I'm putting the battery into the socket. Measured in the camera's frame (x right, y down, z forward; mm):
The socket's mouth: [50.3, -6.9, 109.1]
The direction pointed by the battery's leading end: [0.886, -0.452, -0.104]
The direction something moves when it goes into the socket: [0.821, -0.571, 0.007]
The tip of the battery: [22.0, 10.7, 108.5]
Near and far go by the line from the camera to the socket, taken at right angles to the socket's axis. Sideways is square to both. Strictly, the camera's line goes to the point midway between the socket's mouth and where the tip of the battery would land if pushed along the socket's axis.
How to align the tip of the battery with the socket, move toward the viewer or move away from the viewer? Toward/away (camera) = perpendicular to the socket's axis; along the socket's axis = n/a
away
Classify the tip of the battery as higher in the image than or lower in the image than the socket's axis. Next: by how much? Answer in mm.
higher, 1.6 mm
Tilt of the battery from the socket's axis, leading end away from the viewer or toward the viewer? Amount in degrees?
toward, 4.8 degrees
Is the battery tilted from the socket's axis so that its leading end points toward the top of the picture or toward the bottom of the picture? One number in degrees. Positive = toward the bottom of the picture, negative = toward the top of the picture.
8.9
